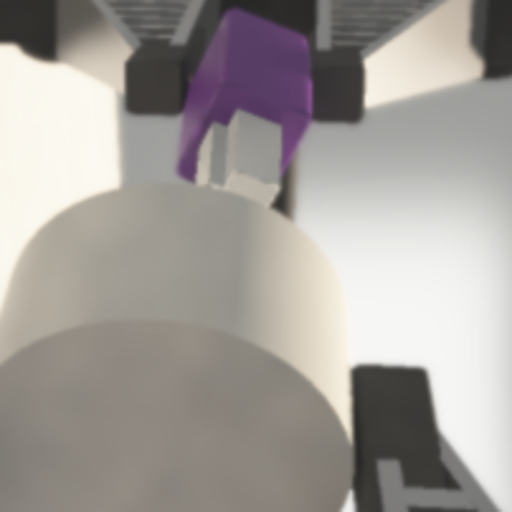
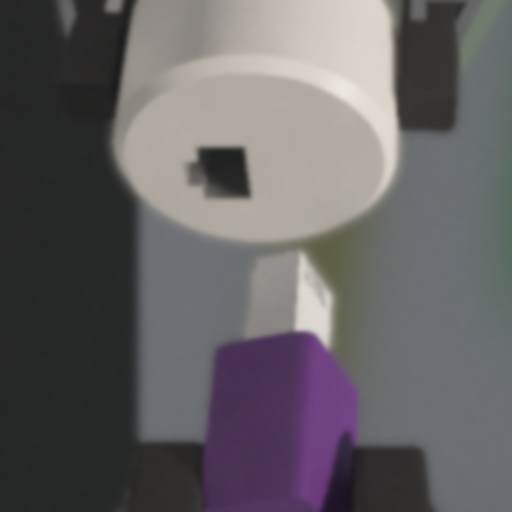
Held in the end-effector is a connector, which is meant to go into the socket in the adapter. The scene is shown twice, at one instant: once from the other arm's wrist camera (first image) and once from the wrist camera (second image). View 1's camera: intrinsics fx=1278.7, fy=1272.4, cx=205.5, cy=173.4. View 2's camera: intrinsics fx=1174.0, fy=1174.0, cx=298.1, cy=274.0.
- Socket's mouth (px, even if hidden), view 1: (140, 296)
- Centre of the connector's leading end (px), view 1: (239, 211)
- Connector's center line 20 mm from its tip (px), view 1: (243, 128)
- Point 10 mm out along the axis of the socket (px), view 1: (149, 246)
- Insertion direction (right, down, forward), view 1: [-0.07, 0.57, -0.82]
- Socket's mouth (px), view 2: (224, 173)
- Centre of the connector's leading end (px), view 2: (294, 275)
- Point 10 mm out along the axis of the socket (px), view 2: (219, 227)
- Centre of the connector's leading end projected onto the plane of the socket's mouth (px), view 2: (298, 179)
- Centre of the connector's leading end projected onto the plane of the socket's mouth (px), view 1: (231, 296)

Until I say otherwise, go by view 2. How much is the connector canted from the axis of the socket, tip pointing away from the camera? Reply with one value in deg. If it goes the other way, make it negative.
0

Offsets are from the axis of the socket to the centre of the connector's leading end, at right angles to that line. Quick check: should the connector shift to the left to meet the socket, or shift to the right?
It should shift to the left.

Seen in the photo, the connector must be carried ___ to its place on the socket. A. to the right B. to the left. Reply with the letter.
B

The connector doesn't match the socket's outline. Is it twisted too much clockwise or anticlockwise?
anticlockwise

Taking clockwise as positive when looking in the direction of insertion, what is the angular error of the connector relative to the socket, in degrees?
-20°

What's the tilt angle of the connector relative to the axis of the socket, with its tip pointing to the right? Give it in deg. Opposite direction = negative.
1
